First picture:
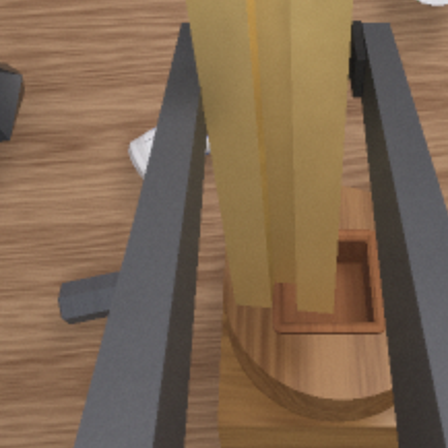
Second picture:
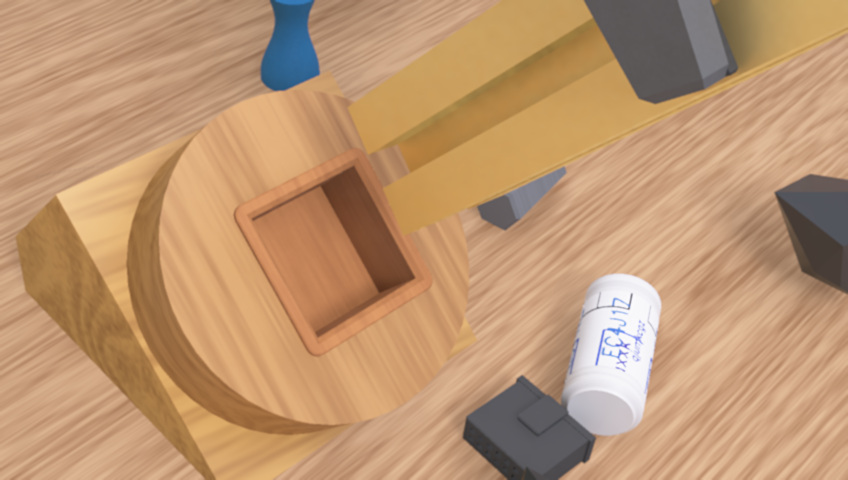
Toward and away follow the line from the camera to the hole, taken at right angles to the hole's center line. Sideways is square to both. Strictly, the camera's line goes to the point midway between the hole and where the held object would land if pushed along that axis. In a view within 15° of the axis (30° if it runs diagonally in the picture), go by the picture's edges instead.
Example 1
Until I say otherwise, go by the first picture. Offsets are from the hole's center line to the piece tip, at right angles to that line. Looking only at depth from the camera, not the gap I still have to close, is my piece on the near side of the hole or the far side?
It's on the near side.

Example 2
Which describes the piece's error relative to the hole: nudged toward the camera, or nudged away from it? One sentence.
It's nudged toward the camera.

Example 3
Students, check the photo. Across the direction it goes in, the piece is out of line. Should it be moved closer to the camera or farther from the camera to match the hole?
Farther

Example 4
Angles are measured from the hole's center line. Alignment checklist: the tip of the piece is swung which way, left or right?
right

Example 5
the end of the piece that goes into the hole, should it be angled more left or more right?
left

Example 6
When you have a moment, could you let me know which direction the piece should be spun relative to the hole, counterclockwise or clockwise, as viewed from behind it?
Counterclockwise

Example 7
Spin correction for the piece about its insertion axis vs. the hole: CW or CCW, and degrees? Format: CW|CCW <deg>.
CCW 6

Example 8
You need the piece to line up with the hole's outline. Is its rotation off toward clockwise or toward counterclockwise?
It's off toward clockwise.

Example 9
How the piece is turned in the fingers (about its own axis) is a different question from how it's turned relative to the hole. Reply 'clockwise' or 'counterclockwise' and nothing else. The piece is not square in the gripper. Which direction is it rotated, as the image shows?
clockwise

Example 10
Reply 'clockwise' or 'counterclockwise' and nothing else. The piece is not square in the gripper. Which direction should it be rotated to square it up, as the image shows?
counterclockwise

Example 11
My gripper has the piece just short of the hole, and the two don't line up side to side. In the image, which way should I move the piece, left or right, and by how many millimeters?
Right, 13.2 mm

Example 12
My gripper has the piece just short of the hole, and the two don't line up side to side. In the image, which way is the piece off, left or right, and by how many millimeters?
Left, 13.2 mm

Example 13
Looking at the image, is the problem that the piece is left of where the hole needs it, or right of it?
It's left of it.
